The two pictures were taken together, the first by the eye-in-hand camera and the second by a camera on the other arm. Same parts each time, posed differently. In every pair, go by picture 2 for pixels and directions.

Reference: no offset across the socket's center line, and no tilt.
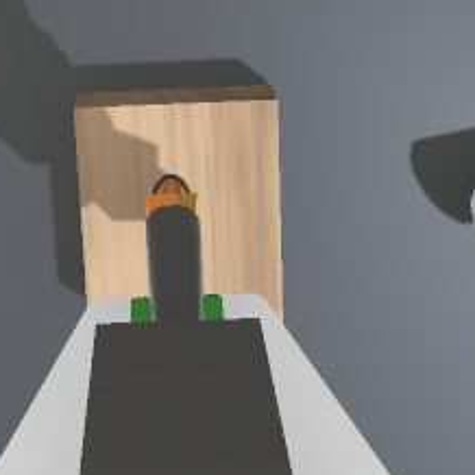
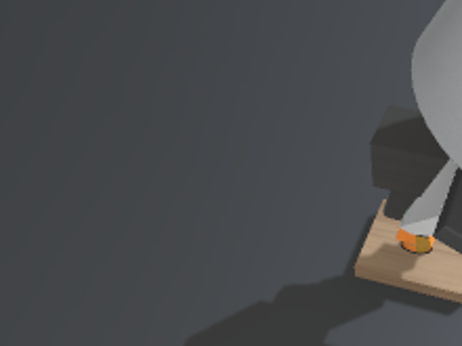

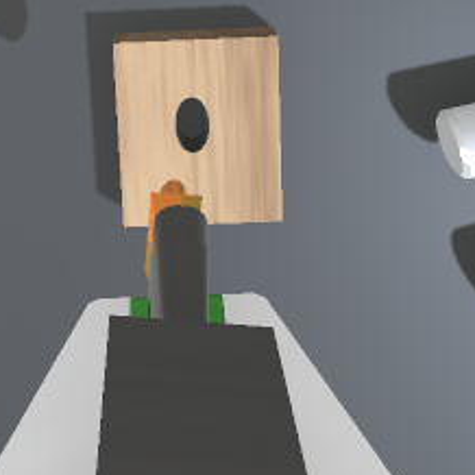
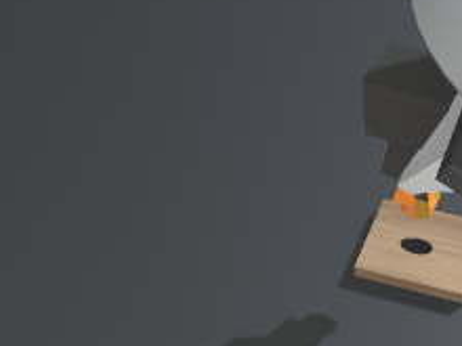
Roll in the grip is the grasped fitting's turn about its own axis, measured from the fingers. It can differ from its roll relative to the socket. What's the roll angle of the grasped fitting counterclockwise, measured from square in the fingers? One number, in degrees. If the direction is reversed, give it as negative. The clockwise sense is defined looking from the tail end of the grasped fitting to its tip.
-7
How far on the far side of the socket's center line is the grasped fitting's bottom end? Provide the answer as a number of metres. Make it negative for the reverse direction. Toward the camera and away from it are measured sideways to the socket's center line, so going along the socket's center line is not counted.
-0.0050
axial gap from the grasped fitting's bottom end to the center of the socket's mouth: 0.0250 m

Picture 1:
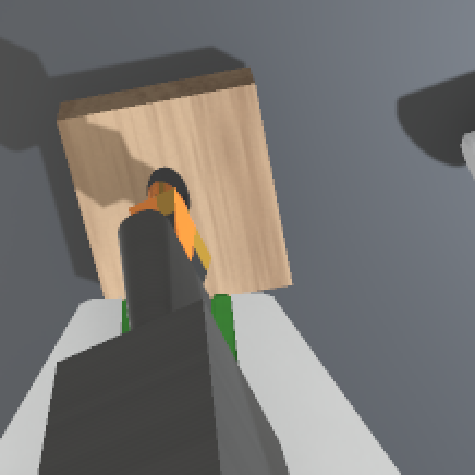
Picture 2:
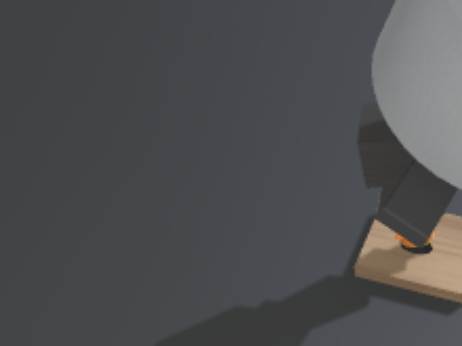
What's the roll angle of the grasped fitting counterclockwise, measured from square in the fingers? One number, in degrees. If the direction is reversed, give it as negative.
24
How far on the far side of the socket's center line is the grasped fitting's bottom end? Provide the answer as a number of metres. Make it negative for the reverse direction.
0.0000
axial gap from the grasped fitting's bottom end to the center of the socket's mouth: 0.0027 m

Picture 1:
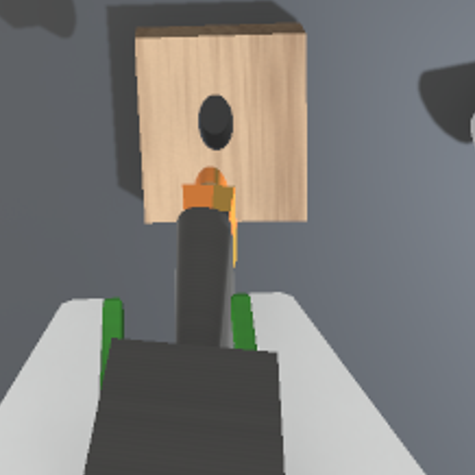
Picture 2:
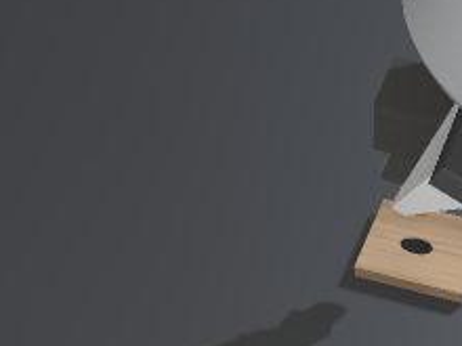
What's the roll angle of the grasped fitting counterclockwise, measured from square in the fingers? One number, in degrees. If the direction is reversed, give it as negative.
0
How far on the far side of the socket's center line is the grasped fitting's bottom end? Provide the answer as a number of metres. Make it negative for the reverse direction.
-0.0019
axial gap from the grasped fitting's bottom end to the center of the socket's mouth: 0.0222 m

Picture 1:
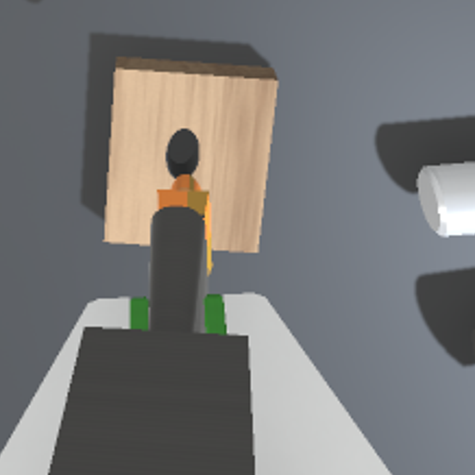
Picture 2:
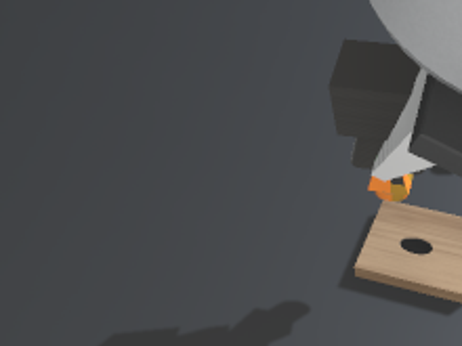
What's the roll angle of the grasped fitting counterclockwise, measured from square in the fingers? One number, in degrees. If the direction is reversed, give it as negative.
0
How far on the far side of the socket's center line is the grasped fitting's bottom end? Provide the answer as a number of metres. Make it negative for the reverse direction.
0.0014
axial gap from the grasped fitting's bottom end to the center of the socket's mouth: 0.0260 m
